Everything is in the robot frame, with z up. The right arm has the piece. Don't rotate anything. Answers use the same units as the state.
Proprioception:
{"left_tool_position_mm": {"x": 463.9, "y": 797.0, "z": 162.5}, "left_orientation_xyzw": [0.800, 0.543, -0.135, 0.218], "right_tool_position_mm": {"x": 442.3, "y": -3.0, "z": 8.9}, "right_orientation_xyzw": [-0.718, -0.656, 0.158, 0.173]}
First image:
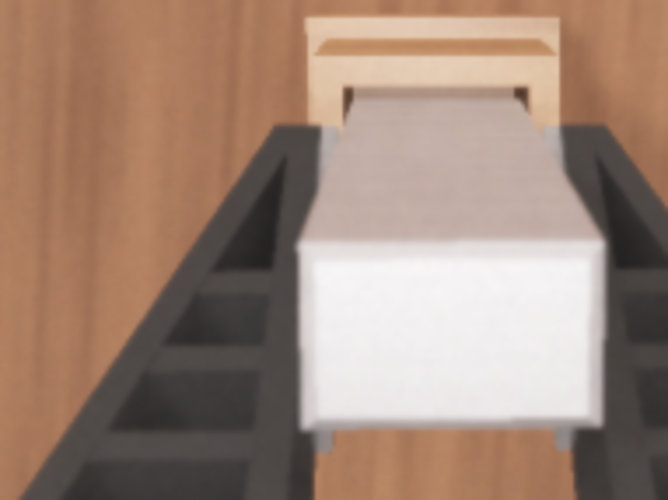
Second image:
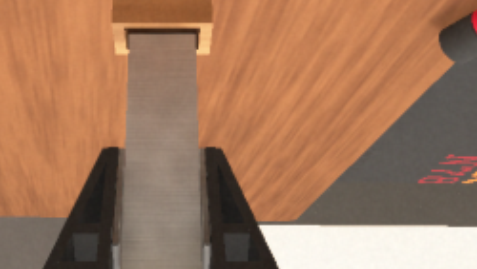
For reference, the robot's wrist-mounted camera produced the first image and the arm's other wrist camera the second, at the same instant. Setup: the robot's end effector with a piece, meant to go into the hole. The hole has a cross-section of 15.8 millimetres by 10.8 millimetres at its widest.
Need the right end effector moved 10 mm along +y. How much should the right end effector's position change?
{"x": 0.0, "y": 10.0, "z": 0.0}

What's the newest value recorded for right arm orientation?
[-0.718, -0.656, 0.158, 0.173]
